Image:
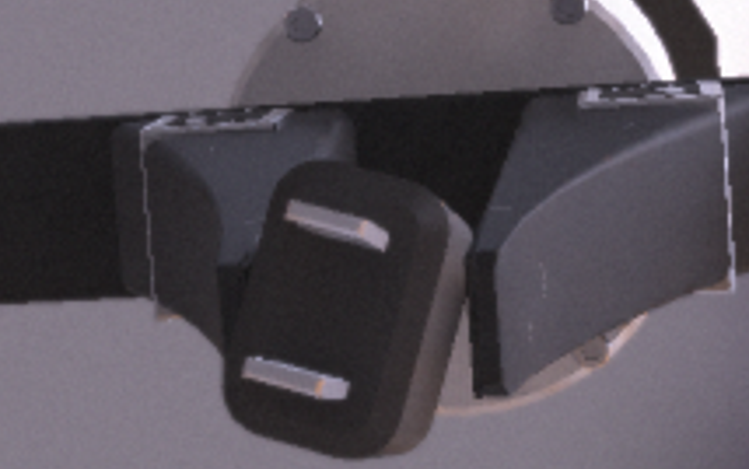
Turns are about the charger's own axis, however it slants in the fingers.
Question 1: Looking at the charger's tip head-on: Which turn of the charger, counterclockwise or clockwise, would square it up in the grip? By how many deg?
counterclockwise, 18°
